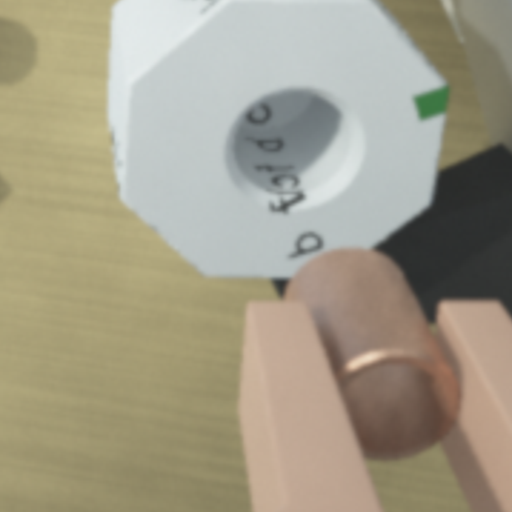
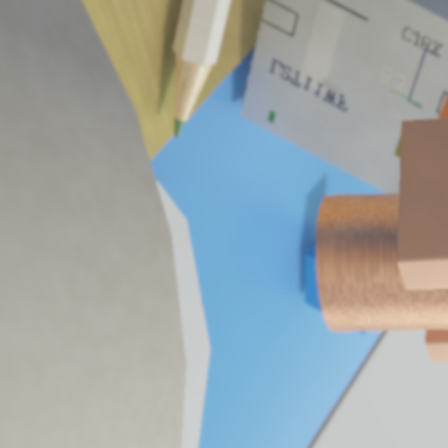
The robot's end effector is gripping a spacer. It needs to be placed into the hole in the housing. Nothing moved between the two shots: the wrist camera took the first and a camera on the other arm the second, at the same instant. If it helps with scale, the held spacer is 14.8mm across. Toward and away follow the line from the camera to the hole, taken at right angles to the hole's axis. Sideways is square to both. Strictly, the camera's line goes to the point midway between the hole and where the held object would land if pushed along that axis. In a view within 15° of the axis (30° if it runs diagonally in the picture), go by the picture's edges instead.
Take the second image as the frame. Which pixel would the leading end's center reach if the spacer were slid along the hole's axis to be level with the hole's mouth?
[127, 268]
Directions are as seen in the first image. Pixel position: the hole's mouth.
[294, 149]
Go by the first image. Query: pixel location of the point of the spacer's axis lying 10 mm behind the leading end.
[369, 355]
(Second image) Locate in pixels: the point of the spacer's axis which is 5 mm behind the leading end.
[378, 262]
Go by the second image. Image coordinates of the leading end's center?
[332, 263]
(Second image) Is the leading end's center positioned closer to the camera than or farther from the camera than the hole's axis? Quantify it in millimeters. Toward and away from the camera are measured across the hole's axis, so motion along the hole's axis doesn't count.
1 mm farther
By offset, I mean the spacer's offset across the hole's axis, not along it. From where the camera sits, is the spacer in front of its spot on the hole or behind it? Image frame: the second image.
behind
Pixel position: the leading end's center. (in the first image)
[345, 298]
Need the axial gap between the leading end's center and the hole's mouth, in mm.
22
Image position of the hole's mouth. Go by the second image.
[124, 341]
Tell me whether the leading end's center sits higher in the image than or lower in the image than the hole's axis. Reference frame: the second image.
Higher
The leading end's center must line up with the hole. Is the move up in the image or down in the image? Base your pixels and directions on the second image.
Down
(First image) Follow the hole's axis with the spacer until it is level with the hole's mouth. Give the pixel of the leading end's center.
[302, 198]
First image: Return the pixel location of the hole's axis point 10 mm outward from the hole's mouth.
[312, 189]
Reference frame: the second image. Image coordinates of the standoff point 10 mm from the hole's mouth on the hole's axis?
[219, 339]
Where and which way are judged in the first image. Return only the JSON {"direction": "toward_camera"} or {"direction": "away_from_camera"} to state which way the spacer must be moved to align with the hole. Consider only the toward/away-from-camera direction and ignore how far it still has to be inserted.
{"direction": "toward_camera"}
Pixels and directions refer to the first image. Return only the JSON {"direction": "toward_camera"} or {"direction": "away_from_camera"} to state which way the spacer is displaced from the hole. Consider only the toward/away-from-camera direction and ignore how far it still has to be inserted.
{"direction": "away_from_camera"}
